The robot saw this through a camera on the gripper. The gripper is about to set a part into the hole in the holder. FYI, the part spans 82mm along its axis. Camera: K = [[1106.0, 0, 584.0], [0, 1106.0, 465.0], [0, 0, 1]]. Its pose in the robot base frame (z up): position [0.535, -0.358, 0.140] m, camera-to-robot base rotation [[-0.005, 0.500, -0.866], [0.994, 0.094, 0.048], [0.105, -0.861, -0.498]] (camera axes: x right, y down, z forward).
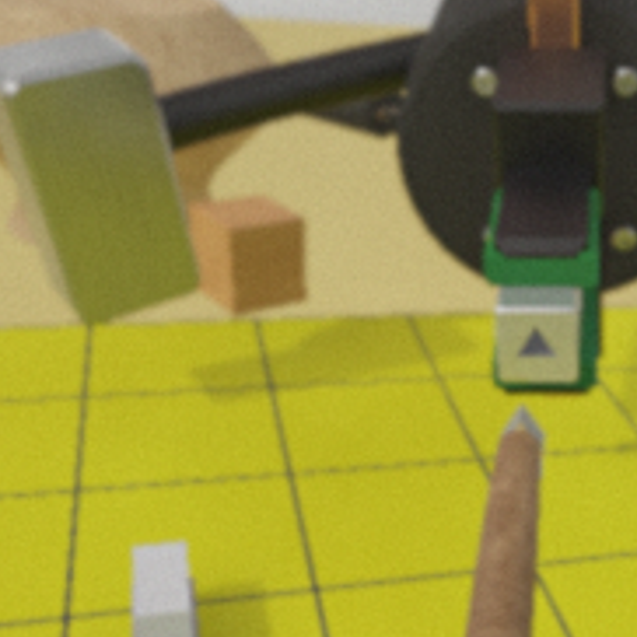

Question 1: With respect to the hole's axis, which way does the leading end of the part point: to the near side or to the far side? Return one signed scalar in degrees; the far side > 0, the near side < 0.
0

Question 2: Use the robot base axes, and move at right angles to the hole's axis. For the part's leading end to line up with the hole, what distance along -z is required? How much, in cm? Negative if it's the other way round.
0.0

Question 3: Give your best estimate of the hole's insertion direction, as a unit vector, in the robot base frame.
[-0.99, 0.00, 0.16]

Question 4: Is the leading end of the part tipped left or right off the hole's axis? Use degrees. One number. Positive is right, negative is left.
0

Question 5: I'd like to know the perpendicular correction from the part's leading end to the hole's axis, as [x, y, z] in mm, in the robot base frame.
[0.0, 0.8, 0.2]

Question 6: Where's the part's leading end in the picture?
(523, 423)

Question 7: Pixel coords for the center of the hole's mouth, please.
(536, 346)

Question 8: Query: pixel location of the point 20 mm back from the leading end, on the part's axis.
(513, 514)

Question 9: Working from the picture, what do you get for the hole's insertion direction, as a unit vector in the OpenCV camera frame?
[0.02, -0.63, 0.78]

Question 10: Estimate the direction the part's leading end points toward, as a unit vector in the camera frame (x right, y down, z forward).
[0.02, -0.63, 0.78]

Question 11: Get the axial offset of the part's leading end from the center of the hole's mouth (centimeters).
2.0 cm

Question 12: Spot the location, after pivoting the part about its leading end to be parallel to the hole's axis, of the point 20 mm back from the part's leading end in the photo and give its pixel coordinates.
(513, 514)

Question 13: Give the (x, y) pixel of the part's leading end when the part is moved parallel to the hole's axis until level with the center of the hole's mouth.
(531, 347)
